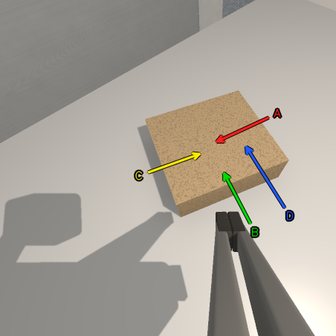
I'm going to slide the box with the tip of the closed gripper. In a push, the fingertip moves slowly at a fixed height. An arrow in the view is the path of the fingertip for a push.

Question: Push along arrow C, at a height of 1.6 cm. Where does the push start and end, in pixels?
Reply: From (148, 172) to (199, 154)

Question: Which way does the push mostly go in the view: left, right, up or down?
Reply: right

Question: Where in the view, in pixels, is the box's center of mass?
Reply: (212, 148)

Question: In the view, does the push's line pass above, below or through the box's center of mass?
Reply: Through it

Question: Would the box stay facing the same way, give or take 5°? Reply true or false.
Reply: true
